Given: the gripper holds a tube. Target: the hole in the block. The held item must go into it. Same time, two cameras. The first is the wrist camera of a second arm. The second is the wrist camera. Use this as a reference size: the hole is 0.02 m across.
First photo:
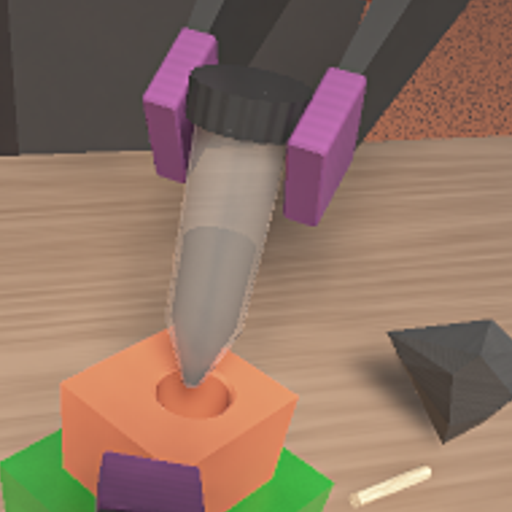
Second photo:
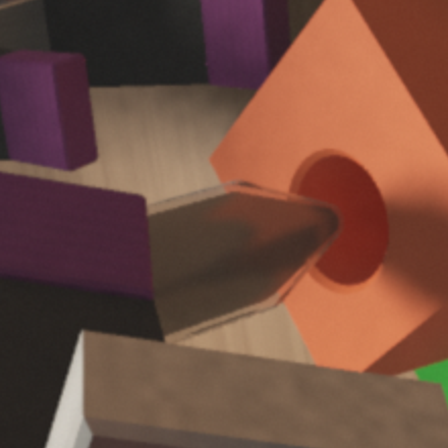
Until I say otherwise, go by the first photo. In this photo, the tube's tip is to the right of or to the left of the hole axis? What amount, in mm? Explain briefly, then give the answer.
Tip at (191, 383), hole at (193, 390)
Gap along the axis ≈ 1.5 mm
Pushed straight in, it lands at (190, 387)
Its miss has a component of 3.7 px to the left
Scale that way ≈ 3.82 px/mm
Offset = 3.7 / 3.82 = 1.0 mm
So: Left, 1.0 mm

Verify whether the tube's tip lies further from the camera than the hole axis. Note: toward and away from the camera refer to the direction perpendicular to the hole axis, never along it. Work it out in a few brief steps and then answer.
The first photo: tip at (191, 383), hole at (193, 390)
The second photo: tip at (332, 219), hole at (335, 222)
Let g be the gap along the axis, d the offset away from the first photo's camera, and s the offset to the right in the first photo
s ≈ -1.0 mm
In the first photo it looks 1.7 mm out along the axis: 0.79 g + 0.61 d = 1.7
In the second photo it looks 0.3 mm out along the axis: 0.75 g - 0.59 d + 0.3 s = 0.3
Solving: g = 1.5 mm, d = 0.9 mm
So: Yes

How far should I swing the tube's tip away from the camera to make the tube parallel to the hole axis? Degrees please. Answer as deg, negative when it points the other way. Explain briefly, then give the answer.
Tip at (191, 383)
50 mm back along its center line: (234, 169)
If it were straight, that would be at (224, 176)
The difference has a component of 9.3 px further from the camera
At about 2.18 px/mm, that's 9.3 / 2.18 = 4.3 mm
Its tail end leans asin(4.3 / 50) = 5° that way, so its tip points nearer to the camera
So: 5

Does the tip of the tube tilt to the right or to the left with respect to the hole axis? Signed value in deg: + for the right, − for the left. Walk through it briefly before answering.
Tip at (191, 383)
50 mm back along its center line: (234, 169)
If it were straight, that would be at (224, 176)
The difference has a component of 8.8 px to the right
At about 4.99 px/mm, that's 8.8 / 4.99 = 1.8 mm
Its tail end leans asin(1.8 / 50) = 2° that way, so its tip points to the left
So: -2
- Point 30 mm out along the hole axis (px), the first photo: (212, 282)
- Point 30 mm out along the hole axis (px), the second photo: (170, 257)
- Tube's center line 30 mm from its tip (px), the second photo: (177, 268)
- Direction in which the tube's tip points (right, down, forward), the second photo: [0.82, -0.26, 0.51]
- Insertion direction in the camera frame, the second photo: [0.86, -0.19, 0.47]
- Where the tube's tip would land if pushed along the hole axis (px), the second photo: (339, 218)

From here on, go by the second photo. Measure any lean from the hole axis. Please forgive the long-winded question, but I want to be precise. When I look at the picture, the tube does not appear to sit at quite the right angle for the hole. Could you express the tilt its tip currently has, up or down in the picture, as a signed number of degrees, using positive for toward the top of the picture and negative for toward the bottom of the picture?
+4°

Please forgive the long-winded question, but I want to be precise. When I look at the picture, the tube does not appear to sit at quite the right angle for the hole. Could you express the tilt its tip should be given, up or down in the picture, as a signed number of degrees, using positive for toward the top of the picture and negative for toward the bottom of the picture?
-4°

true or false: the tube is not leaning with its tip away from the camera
false

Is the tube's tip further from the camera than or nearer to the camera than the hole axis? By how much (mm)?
Nearer, 1.2 mm
